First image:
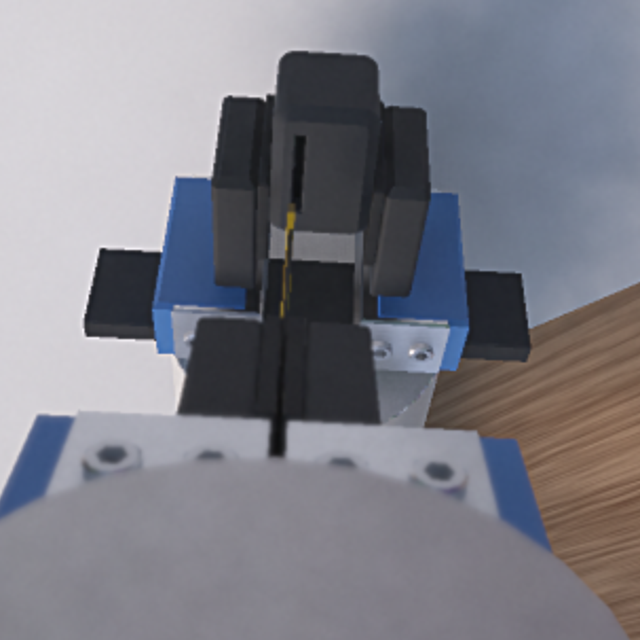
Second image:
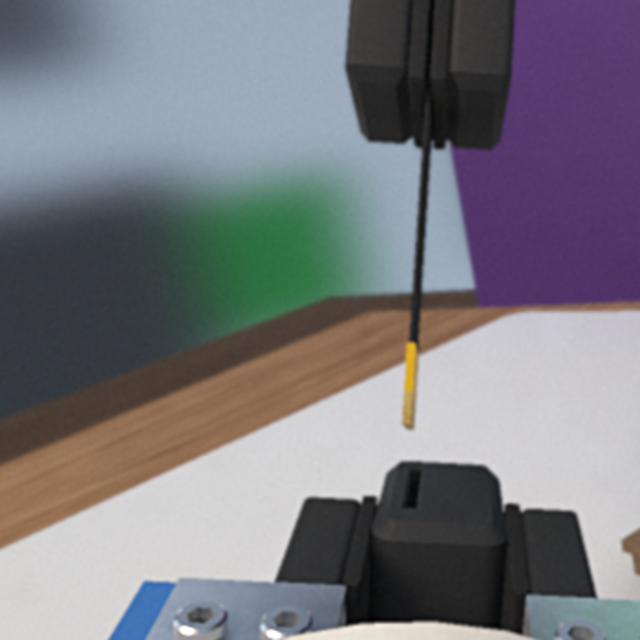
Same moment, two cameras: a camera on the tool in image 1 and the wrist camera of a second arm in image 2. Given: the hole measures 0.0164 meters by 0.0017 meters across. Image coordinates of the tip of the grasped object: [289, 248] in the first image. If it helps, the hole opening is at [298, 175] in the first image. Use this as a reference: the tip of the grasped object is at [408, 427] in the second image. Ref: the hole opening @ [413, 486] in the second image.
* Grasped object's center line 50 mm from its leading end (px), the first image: [278, 429]
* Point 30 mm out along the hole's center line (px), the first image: [290, 309]
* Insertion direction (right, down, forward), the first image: [0.02, -0.64, 0.77]
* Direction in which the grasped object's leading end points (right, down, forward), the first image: [0.00, -0.35, 0.94]
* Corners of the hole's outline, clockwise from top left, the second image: [410, 466], [422, 467], [416, 508], [403, 507]
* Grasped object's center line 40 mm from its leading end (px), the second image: [427, 135]
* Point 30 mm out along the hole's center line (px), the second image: [423, 274]
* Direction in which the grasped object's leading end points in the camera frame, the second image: [-0.06, 0.99, -0.12]
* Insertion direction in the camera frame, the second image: [-0.06, 0.98, 0.21]
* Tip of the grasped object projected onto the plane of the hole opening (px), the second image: [404, 503]
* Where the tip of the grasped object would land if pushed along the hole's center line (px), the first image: [291, 205]
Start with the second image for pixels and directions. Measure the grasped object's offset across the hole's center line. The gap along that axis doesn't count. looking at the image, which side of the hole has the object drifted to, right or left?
left
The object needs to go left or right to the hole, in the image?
Right
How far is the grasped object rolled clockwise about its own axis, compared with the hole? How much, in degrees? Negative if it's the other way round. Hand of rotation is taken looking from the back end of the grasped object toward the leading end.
0
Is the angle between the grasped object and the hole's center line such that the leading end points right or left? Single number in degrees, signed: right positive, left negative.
-1
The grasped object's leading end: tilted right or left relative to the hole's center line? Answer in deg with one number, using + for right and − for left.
-1
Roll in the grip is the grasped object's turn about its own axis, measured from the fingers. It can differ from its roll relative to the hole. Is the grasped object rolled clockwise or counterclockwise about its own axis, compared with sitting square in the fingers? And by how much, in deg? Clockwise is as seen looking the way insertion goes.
0°
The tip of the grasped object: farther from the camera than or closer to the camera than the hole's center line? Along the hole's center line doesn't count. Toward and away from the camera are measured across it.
Closer
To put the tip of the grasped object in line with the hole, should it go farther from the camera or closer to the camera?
Farther
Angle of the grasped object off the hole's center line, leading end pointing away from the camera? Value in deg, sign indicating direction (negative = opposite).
-19
